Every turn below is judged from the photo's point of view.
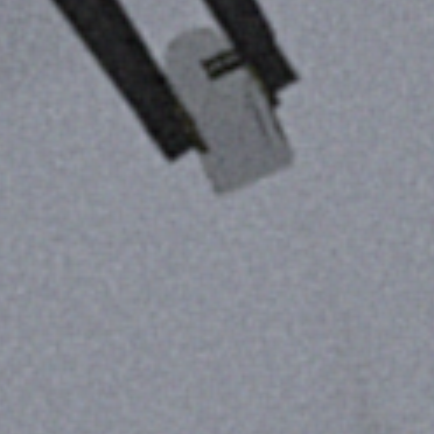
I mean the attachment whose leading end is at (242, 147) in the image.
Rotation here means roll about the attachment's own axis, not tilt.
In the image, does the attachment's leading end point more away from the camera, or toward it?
Toward
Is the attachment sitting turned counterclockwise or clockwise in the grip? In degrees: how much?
Clockwise, 10°
